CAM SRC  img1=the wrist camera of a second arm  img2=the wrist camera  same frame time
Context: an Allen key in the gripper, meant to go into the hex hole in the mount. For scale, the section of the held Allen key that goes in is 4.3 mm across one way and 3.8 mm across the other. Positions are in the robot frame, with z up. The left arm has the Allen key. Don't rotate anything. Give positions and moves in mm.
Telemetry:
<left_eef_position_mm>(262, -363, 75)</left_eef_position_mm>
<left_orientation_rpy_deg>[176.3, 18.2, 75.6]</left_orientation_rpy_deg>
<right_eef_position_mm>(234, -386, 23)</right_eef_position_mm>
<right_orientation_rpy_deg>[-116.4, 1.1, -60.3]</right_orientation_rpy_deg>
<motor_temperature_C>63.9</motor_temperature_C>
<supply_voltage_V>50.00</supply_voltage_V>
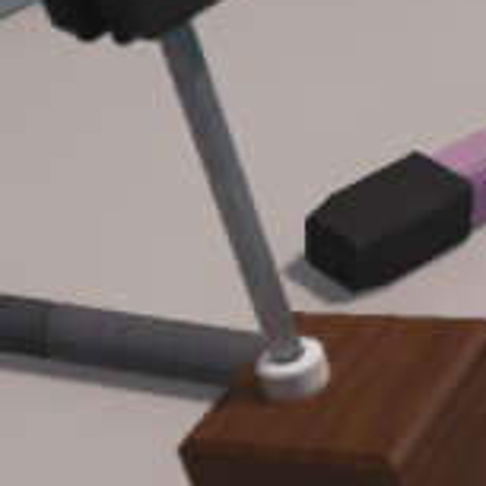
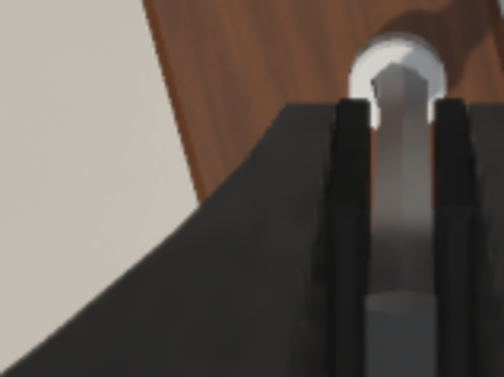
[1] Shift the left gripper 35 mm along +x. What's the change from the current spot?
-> (35, 0, 0)
